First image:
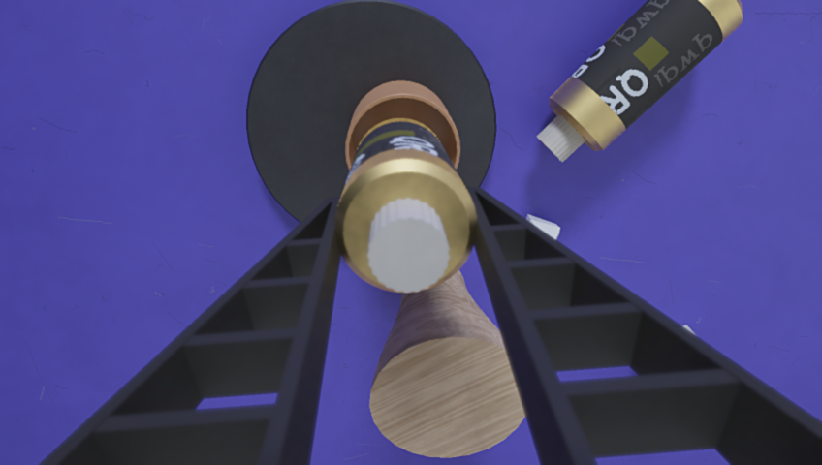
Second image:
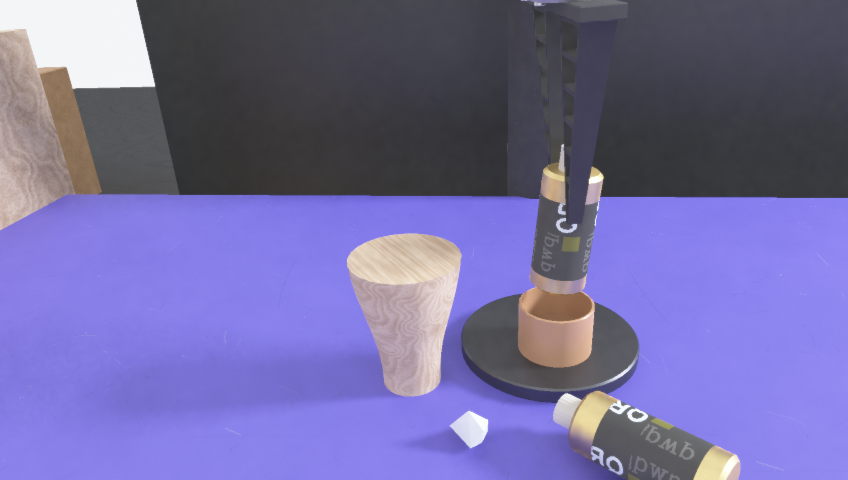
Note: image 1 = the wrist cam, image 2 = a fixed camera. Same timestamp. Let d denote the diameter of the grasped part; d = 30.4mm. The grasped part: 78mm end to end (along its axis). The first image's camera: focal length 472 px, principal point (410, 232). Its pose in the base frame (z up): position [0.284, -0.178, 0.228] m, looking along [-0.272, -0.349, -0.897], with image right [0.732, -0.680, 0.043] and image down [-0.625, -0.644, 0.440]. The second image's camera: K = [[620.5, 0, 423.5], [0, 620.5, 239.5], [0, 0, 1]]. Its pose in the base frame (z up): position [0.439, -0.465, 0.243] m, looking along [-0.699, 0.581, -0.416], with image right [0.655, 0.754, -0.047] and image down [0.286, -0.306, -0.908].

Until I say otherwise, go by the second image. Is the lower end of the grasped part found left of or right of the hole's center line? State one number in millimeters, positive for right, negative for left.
0
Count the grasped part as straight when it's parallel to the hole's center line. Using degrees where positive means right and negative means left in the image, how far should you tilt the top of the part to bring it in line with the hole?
-5°
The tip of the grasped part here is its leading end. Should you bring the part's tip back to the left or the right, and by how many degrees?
The right, 5°
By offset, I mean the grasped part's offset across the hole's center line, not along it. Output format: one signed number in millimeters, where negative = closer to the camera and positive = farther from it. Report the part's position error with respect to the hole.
1
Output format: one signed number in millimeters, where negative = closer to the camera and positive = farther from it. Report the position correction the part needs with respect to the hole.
-1
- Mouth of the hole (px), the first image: (403, 152)
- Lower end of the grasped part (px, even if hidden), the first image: (400, 162)
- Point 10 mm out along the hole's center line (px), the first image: (403, 161)
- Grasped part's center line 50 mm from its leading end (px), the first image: (404, 208)
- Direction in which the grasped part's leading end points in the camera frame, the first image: [-0.04, -0.36, 0.93]
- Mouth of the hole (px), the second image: (556, 302)
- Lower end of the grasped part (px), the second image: (556, 283)
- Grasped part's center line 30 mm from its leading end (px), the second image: (563, 234)
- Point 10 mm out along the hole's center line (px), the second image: (557, 287)
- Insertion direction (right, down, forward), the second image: [0.05, 0.91, 0.42]
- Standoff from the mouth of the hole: 11 mm
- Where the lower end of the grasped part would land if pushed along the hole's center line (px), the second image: (555, 301)
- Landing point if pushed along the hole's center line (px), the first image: (399, 153)
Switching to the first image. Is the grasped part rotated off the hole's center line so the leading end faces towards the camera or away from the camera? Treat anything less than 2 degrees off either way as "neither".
Away
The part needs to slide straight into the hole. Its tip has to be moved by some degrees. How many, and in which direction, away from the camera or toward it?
5 degrees, toward the camera.
